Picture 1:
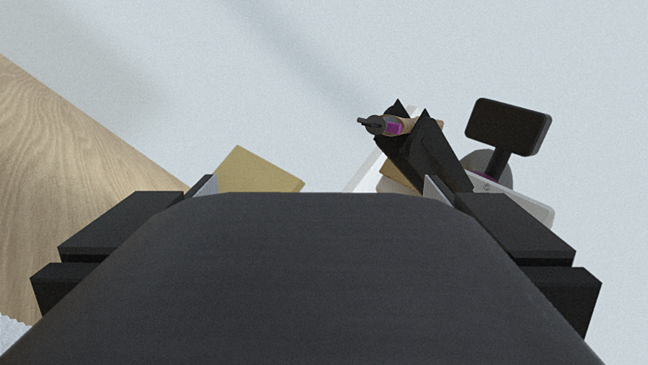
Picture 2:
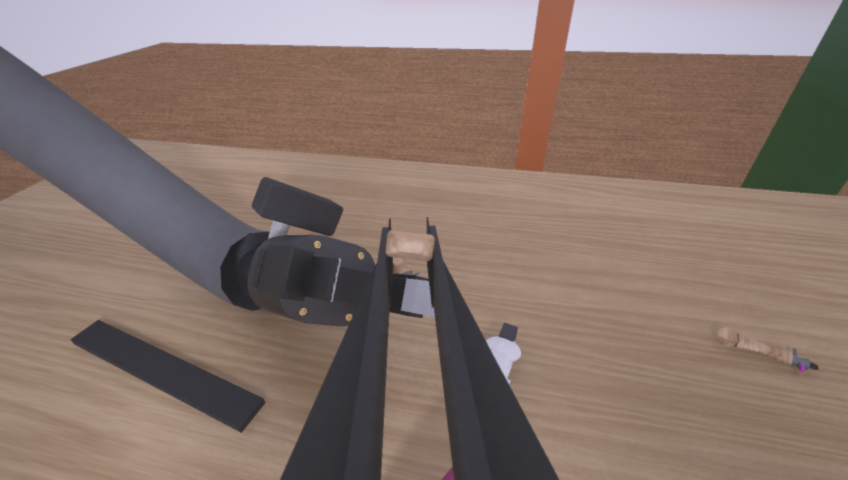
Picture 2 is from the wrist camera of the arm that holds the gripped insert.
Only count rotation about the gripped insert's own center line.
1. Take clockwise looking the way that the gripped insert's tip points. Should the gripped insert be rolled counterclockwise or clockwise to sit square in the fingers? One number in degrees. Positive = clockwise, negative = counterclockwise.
-9
